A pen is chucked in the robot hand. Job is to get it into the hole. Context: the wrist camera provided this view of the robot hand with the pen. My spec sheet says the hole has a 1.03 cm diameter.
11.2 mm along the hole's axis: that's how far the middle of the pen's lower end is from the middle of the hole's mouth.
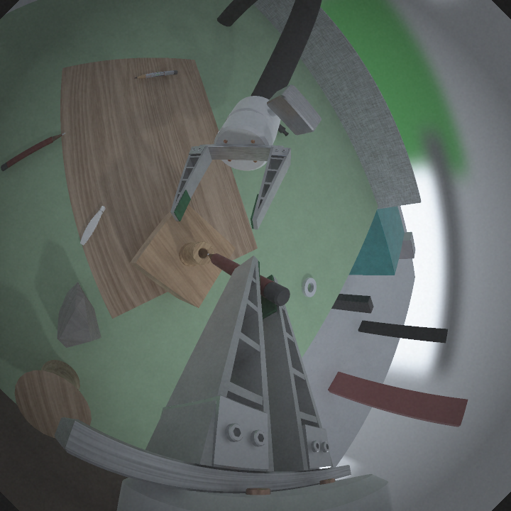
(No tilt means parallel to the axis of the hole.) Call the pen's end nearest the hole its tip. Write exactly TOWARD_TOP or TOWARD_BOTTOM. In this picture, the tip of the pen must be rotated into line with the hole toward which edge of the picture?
TOWARD_BOTTOM
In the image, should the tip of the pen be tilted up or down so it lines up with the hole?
down
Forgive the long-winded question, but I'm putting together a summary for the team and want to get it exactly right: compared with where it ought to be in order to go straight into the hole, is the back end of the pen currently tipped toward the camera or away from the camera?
Toward
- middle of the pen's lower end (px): (207, 254)
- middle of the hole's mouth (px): (203, 253)
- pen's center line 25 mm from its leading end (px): (217, 259)
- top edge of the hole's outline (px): (202, 247)
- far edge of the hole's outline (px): (208, 252)
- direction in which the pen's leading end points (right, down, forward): [-0.51, -0.19, 0.84]
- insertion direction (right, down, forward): [-0.61, 0.04, 0.79]
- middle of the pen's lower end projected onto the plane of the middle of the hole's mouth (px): (203, 254)
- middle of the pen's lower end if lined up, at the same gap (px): (208, 252)
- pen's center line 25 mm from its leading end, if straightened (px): (220, 252)
